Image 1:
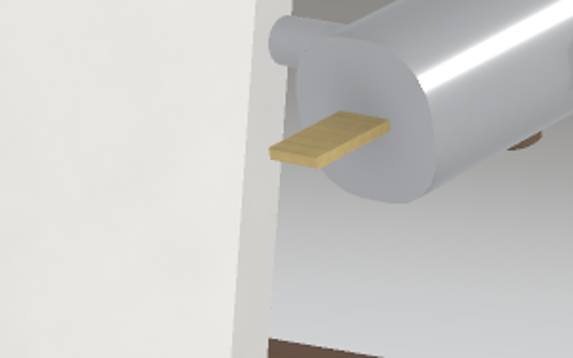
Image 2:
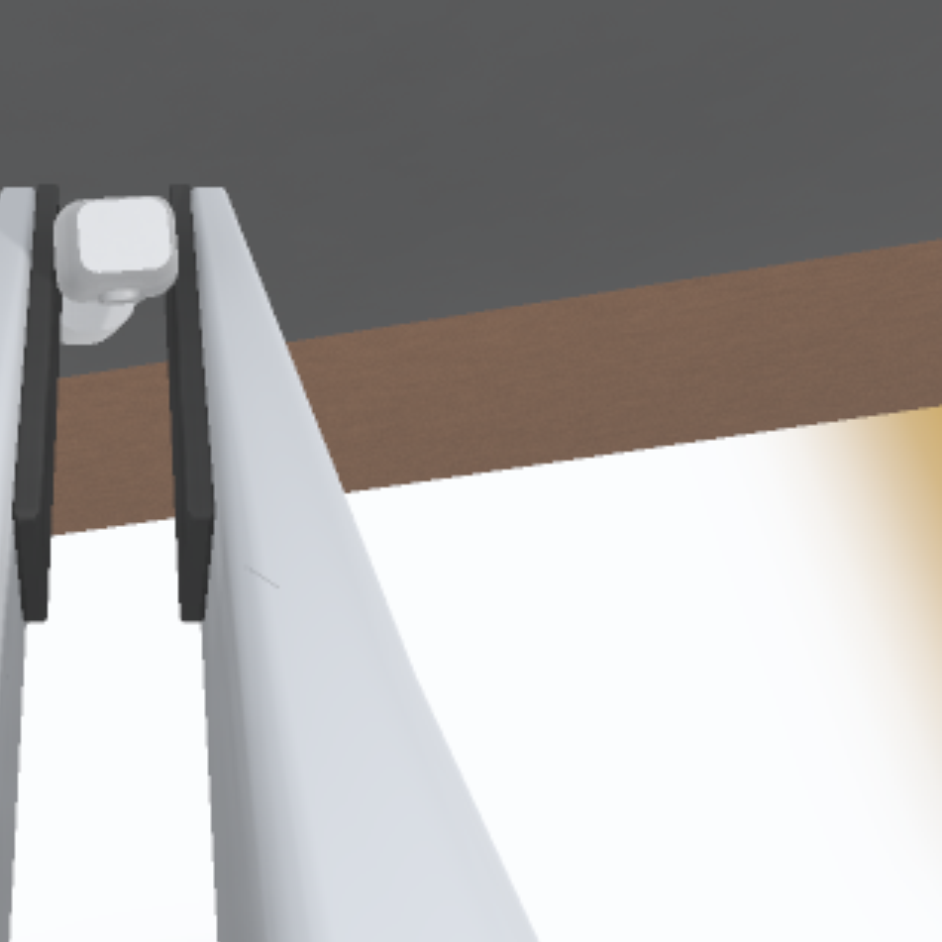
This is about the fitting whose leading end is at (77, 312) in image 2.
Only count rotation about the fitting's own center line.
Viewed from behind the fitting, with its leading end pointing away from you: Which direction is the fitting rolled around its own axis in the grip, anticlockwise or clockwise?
Anticlockwise
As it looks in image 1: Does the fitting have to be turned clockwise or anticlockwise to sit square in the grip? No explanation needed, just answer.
Anticlockwise
